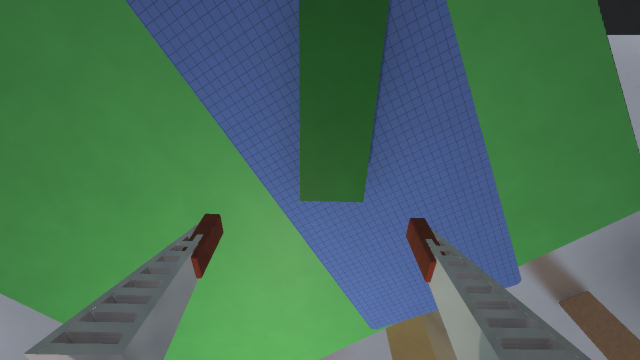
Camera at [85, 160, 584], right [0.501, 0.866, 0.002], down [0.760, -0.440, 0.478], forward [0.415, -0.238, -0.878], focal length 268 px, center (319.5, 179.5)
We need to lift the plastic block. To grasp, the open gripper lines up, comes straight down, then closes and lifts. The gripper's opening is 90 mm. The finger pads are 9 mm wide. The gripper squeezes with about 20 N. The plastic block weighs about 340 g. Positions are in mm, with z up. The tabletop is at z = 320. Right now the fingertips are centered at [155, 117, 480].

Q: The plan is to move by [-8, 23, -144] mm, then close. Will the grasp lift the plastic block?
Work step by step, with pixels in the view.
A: Open fingertips: [285, 110] and [382, 113]
Their height above the table: 16 mm
Way in: clear.
The fingers overlap it by 17 mm from their tips.
Width at the pads: 64 mm
Once gripped, the pads press on it head-on.
Weight: about 340 g
Center of mass: [335, 113], 1 mm horizontally from the middle of where it's gripped
The pads can hold that.
Answer: Yes.
